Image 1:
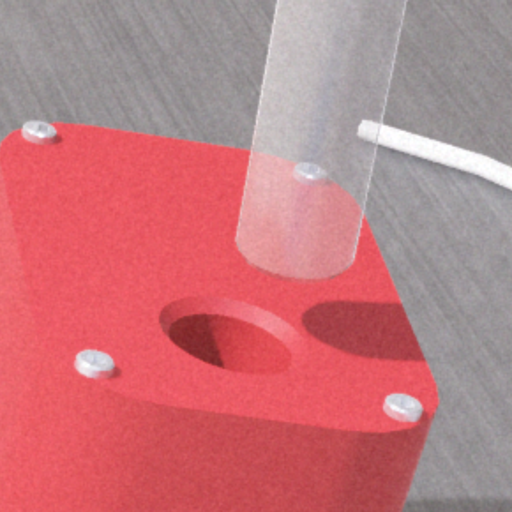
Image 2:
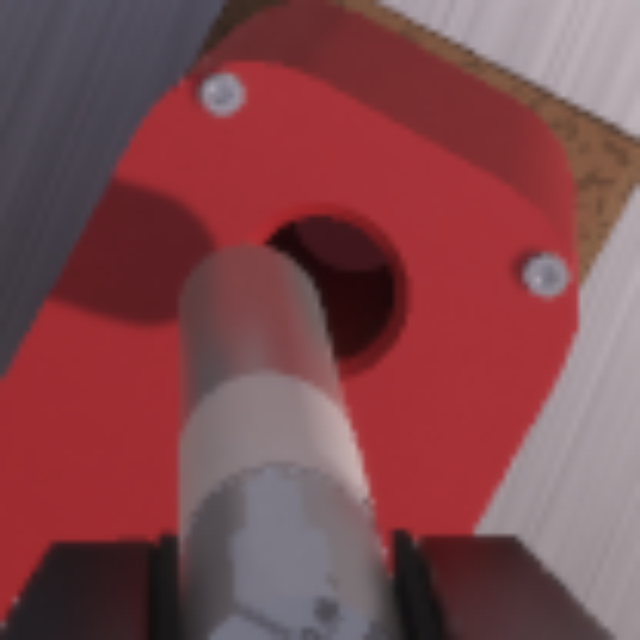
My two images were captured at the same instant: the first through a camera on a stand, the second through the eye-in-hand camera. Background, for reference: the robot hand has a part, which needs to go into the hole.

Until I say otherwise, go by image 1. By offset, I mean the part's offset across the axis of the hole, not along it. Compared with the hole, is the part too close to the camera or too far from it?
Too far
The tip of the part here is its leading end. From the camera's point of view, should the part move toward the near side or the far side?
Toward the near side.
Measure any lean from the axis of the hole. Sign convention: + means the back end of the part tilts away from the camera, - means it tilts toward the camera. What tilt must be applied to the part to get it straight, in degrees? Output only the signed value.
+5
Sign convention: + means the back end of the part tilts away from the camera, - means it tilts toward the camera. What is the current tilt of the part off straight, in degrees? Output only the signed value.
-5
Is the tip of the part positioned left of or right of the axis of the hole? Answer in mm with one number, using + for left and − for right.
-3.8
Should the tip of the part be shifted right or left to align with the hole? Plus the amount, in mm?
3.8 mm left
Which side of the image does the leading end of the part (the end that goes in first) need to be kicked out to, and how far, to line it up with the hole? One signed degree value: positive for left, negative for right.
5°
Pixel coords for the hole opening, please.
(233, 334)
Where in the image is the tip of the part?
(293, 254)
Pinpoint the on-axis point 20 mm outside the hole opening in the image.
(281, 170)
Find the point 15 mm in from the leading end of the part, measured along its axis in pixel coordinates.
(316, 132)
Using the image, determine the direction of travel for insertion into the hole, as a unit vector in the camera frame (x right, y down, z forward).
[-0.20, 0.82, 0.53]
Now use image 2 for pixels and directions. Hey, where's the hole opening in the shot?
(319, 292)
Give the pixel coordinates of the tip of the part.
(248, 313)
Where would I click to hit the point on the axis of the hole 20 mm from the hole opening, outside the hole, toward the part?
(300, 337)
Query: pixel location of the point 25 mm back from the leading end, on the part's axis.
(256, 376)
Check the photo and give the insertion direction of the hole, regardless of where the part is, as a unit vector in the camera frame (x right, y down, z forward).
[0.18, 0.01, 0.98]
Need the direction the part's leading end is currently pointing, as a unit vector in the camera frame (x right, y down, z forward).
[0.05, 0.01, 1.00]
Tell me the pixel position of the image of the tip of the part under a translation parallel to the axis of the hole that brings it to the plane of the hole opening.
(258, 293)
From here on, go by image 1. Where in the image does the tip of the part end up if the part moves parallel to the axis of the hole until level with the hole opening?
(271, 327)
